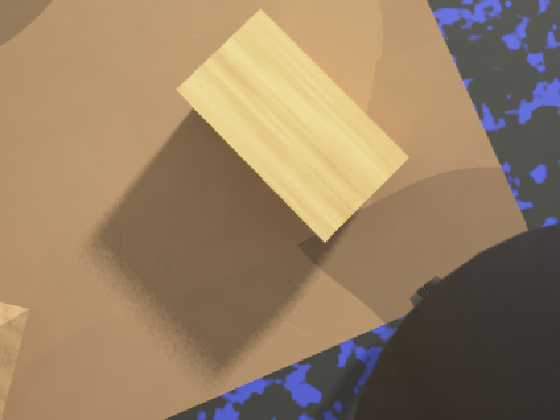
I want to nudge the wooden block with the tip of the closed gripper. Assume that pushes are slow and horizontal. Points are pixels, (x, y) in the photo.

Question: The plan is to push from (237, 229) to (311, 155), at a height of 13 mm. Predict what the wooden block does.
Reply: It slides, and turns counterclockwise by about 25° (seen from above).
